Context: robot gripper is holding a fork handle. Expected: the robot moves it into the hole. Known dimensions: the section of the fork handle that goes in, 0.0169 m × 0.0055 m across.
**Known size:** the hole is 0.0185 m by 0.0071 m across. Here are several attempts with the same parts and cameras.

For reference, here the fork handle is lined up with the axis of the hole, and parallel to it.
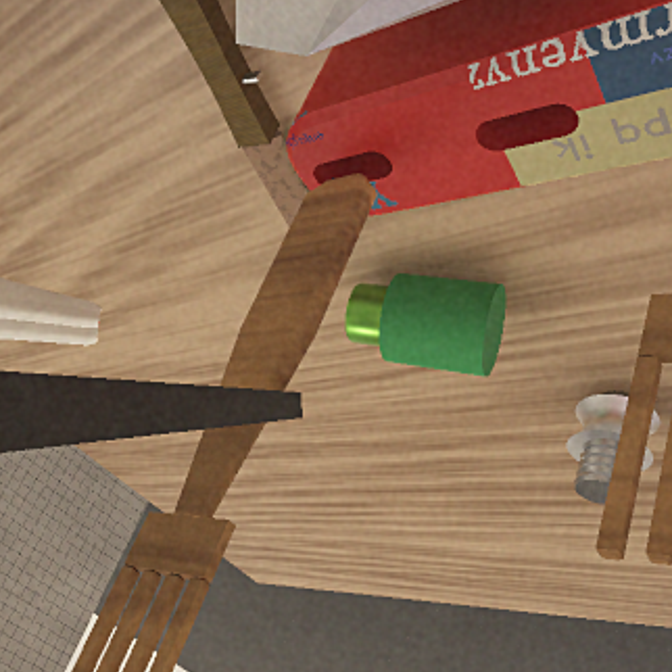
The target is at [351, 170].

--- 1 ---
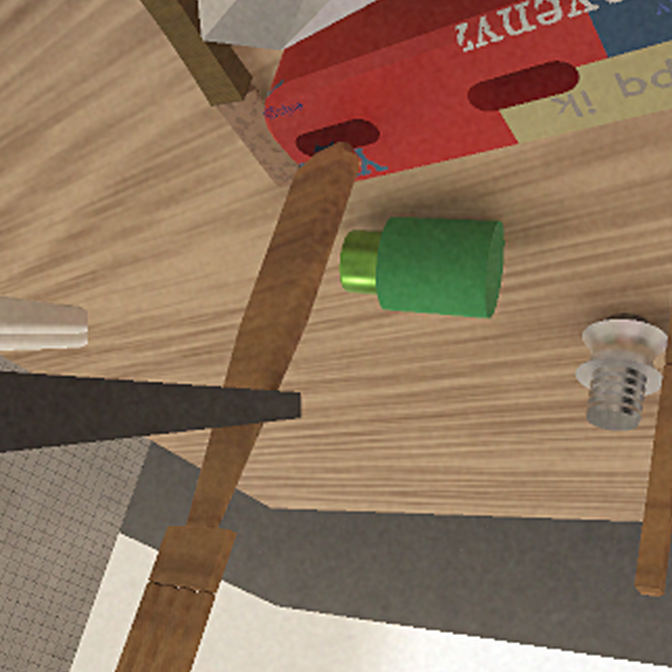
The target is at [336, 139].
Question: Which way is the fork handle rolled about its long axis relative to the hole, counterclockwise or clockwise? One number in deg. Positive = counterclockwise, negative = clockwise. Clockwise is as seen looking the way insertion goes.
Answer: 12.9
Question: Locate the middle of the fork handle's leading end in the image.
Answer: [332, 153]

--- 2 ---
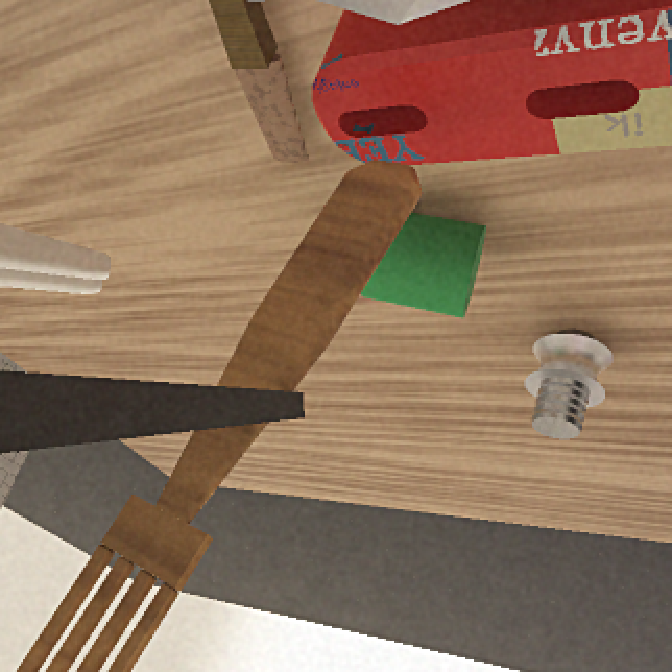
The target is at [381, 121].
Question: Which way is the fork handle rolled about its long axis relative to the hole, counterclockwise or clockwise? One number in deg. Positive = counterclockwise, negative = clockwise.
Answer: -1.2
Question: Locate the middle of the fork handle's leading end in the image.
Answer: [393, 167]

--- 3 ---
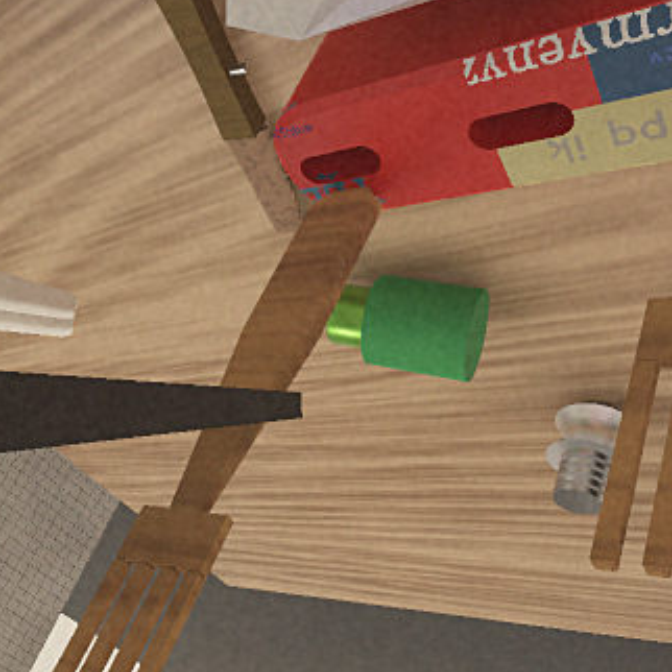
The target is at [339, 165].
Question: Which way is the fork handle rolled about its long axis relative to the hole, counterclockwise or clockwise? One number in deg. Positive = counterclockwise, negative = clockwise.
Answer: -1.0
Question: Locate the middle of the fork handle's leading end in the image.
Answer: [351, 195]

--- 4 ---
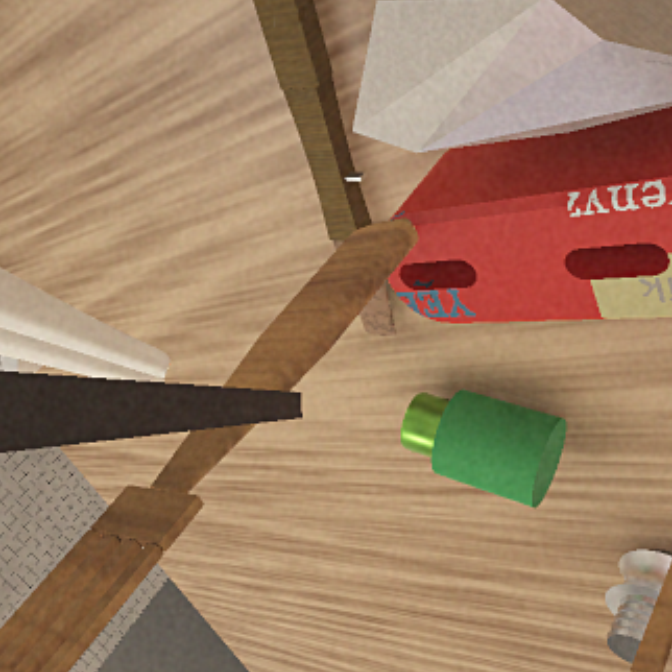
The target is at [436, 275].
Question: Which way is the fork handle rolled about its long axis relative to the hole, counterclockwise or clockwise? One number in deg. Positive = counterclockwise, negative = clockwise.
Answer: 2.3
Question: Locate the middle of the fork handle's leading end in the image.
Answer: [392, 227]

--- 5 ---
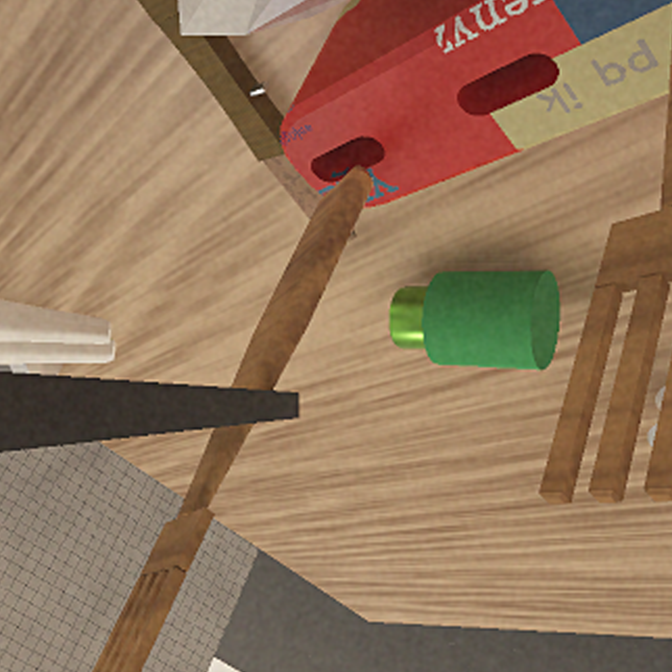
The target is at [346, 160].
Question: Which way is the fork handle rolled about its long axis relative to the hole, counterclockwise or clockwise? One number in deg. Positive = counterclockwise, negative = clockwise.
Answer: 16.2
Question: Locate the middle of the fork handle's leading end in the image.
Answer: [351, 180]

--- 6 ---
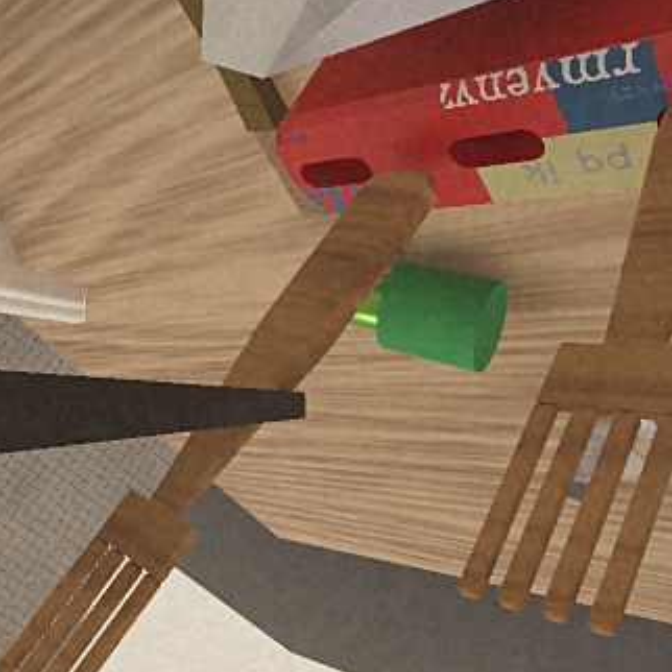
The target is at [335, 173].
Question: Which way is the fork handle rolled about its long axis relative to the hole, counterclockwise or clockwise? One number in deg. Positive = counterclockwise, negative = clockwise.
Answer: -4.1
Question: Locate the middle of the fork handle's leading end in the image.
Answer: [412, 176]

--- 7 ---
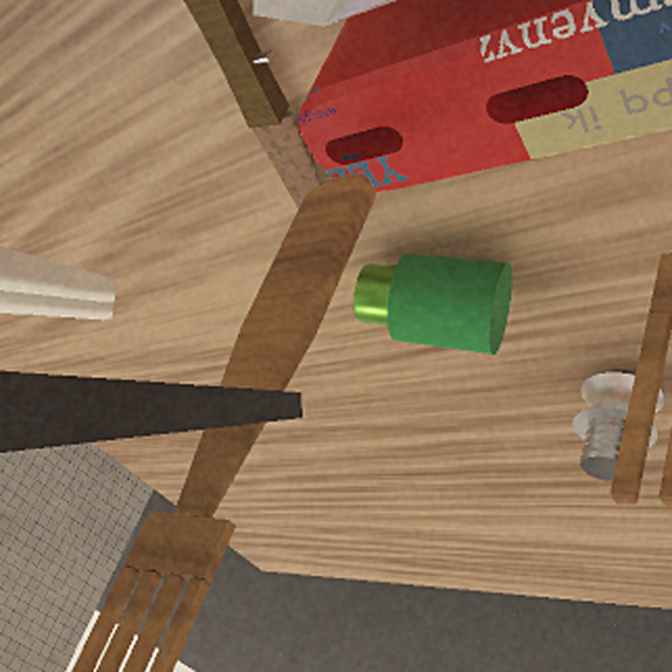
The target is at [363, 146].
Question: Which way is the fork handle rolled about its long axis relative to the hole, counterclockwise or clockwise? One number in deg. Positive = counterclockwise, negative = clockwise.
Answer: 0.0
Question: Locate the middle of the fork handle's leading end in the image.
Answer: [346, 183]
